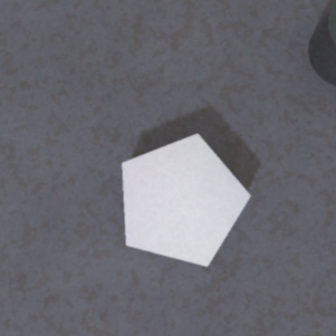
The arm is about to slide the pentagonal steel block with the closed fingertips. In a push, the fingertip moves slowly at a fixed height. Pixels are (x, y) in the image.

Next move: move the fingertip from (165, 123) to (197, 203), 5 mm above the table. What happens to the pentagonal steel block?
It slides, and turns clockwise by about 40° (seen from above).

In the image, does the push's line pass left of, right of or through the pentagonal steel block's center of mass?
Right of it

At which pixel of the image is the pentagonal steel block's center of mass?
(180, 202)

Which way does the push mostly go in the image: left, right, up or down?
down
